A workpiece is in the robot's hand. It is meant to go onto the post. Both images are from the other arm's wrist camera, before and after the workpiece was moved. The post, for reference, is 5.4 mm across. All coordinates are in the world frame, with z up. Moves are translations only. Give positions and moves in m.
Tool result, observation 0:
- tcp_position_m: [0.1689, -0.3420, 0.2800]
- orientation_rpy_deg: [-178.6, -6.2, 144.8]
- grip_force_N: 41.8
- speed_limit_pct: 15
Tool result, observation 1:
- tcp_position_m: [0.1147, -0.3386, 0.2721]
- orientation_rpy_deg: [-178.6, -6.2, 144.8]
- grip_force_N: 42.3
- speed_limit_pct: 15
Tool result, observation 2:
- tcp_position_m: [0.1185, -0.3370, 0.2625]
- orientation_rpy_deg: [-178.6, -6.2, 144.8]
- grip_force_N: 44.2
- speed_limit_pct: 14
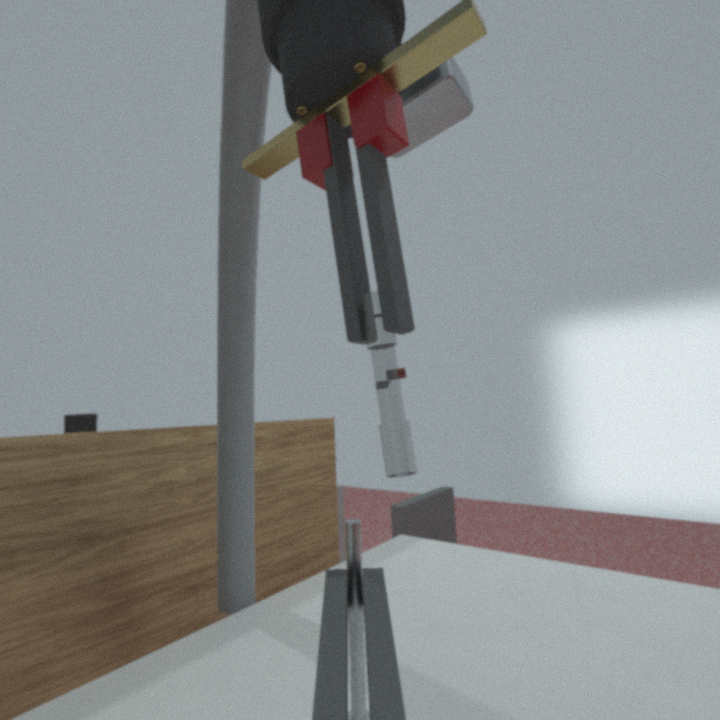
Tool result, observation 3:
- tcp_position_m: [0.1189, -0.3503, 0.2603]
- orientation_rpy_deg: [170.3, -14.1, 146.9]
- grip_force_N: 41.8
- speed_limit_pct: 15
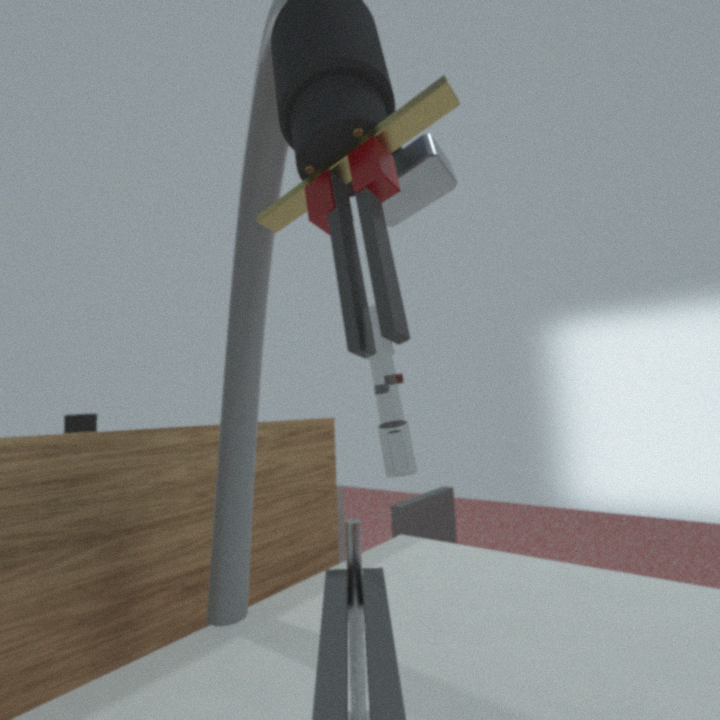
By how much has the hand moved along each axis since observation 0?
[-0.0500, -0.0083, -0.0197]
